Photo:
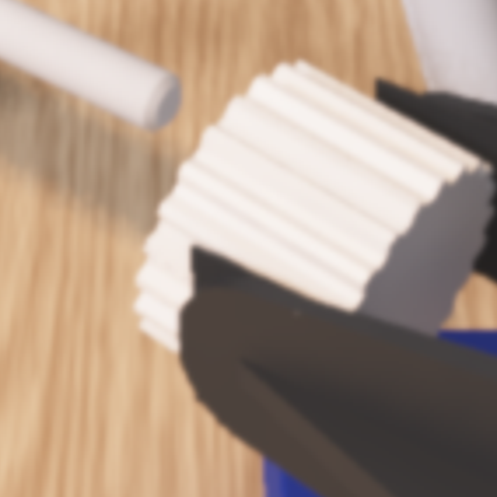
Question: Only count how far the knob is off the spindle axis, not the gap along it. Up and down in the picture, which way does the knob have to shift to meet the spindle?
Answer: Up
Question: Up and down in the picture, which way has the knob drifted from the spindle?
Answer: Down
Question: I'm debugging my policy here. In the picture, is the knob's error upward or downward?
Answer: Downward
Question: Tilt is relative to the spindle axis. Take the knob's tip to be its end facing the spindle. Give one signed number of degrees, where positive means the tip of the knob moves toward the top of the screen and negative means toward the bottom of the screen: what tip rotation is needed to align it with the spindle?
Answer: -4.3
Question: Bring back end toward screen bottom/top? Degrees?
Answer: Toward screen top, 4.3°
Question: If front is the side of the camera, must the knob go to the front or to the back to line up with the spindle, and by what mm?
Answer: To the front, 3.0 mm.
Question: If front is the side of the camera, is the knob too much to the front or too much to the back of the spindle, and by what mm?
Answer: Too much to the back, 3.0 mm.
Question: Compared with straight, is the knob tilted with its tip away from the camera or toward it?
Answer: It's tilted with its tip toward the camera.
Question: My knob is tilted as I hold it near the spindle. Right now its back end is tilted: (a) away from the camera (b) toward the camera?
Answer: a
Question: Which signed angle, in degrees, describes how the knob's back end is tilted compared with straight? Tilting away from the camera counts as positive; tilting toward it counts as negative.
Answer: +4.2°
